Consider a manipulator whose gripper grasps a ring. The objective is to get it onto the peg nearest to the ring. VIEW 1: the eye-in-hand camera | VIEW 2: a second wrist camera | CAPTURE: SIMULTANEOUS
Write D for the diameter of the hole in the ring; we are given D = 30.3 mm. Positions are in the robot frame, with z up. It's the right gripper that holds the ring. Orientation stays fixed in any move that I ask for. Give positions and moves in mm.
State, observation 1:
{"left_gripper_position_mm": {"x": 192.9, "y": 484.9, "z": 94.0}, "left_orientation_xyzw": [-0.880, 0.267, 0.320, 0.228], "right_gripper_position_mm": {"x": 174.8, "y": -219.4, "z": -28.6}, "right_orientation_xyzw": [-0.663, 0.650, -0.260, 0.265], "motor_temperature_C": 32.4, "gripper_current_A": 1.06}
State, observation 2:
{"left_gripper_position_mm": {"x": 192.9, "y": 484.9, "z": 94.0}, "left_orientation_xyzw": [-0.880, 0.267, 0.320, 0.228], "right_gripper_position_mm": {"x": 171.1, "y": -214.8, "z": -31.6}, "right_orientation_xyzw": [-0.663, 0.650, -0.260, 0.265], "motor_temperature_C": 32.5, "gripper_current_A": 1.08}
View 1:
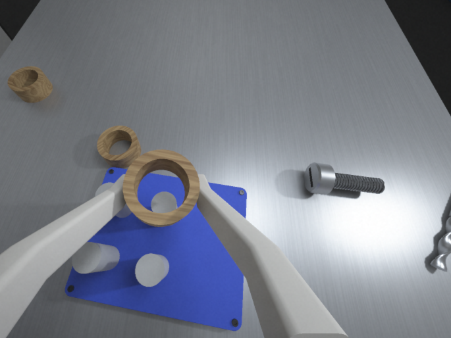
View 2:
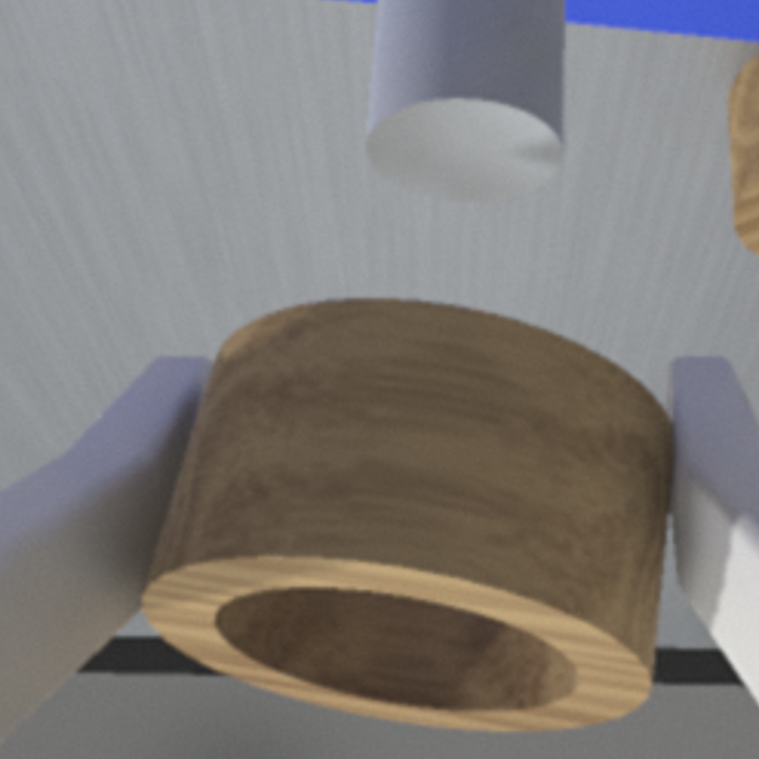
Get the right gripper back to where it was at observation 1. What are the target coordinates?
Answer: {"x": 174.8, "y": -219.4, "z": -28.6}
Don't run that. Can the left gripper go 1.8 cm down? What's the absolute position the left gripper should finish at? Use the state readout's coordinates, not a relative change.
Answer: {"x": 192.9, "y": 484.9, "z": 76.0}
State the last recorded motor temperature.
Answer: 32.5 C
